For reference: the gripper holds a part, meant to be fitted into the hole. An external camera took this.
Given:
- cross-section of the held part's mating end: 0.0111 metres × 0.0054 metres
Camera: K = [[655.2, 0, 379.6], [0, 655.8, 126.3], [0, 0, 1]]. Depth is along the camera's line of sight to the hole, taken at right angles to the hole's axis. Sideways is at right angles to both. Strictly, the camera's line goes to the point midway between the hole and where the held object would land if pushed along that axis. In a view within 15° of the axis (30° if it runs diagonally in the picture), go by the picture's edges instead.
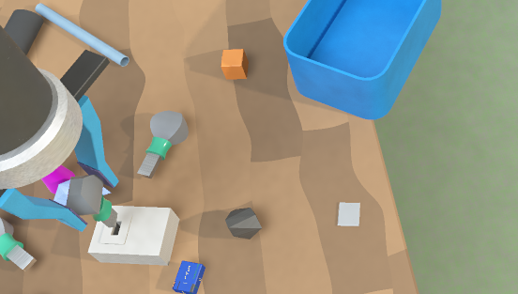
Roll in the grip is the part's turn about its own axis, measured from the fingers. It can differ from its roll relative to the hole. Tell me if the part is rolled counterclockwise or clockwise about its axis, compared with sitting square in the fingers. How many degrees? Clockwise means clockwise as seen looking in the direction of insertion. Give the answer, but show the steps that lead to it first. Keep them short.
Across its bottom, its midline runs from [112, 227] to [114, 214]
Square in the fingers, that would run from [109, 226] to [117, 214]
So it's rolled about 29° counterclockwise
=> counterclockwise, 29°

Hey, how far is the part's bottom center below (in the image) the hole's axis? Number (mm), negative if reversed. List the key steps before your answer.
Bottom at [113, 220], hole at [116, 228]
Gap along the axis ≈ 11.2 mm
Pushed straight in, it lands at [119, 226]
Its miss has a component of 3.4 px up in the image
Scale that way ≈ 1.41 px/mm
Offset = 3.4 / 1.41 = 2.4 mm
=> -2.4

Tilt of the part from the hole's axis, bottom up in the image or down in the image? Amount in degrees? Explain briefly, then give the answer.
Bottom at [113, 220]
50 mm back along its center line: [83, 193]
If it were straight, that would be at [83, 192]
The difference has a component of 1.4 px down in the image
At about 1.58 px/mm, that's 1.4 / 1.58 = 0.9 mm
Its tail end leans asin(0.9 / 50) = 1° that way, so its bottom points up in the image
=> up, 1°

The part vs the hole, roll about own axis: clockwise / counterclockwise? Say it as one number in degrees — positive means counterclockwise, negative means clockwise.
8

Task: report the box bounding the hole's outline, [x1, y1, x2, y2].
[110, 220, 121, 235]

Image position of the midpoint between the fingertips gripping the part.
[90, 200]
